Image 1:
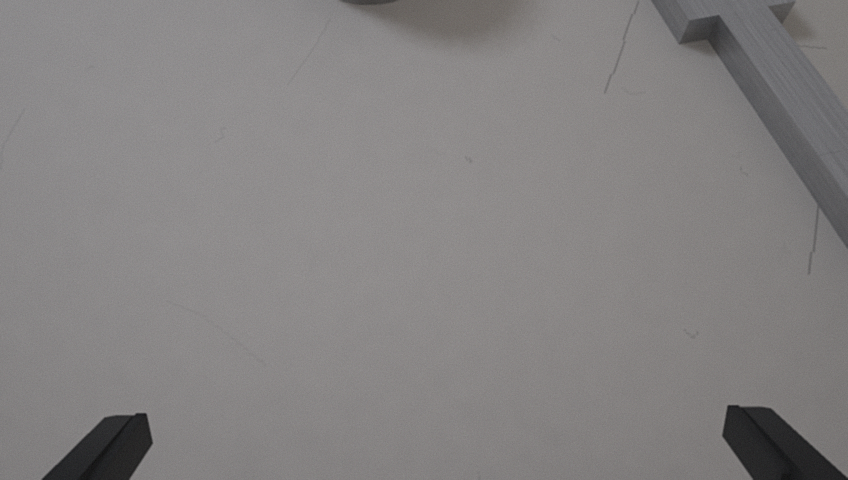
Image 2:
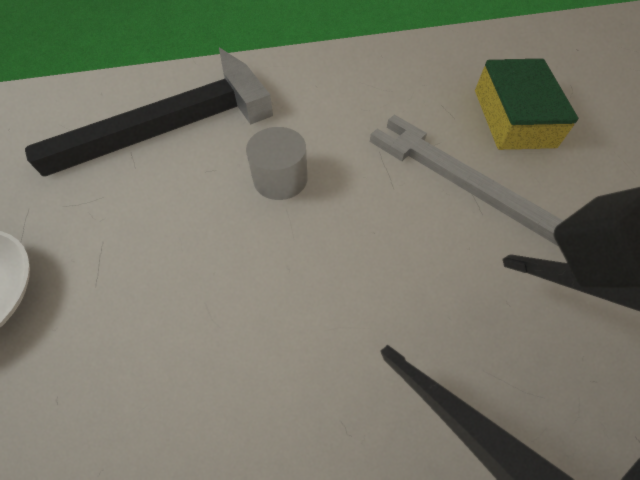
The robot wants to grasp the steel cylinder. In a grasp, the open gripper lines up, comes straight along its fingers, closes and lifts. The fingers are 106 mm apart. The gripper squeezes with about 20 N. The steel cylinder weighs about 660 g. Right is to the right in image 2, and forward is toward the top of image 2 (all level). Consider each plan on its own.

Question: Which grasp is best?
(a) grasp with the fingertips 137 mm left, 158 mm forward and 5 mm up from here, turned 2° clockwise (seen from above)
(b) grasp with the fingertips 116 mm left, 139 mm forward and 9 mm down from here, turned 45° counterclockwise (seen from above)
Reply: (b)

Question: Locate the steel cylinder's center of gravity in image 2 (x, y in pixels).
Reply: [278, 163]
